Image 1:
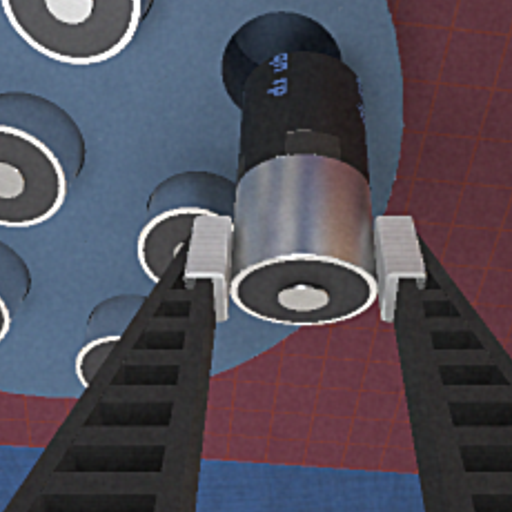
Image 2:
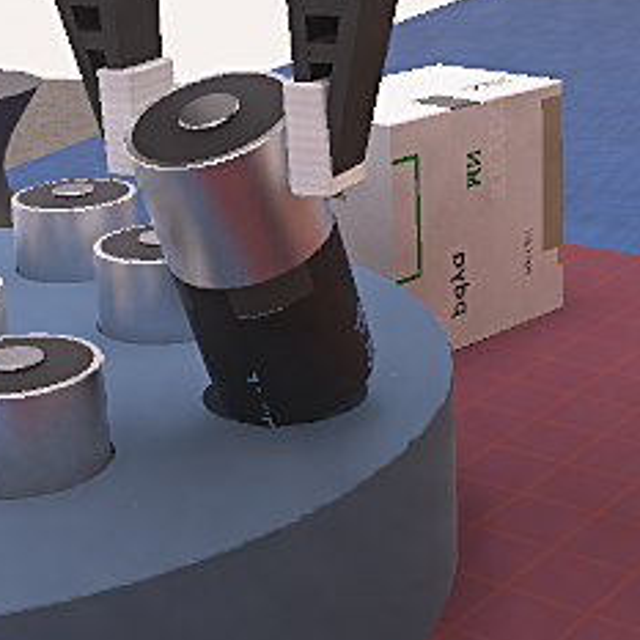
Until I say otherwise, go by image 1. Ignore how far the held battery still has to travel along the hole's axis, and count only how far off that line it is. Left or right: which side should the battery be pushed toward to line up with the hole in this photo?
left
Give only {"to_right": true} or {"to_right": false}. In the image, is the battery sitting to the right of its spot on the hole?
{"to_right": true}
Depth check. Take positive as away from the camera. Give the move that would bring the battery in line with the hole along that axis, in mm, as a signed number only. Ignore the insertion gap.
-4.4
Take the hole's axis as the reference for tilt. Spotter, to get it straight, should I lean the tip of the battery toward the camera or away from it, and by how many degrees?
Away from the camera, 21.1°
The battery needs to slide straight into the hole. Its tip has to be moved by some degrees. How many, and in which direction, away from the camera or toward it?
21.1 degrees, away from the camera.
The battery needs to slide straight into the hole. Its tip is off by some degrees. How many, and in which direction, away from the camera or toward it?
21.1 degrees, toward the camera.
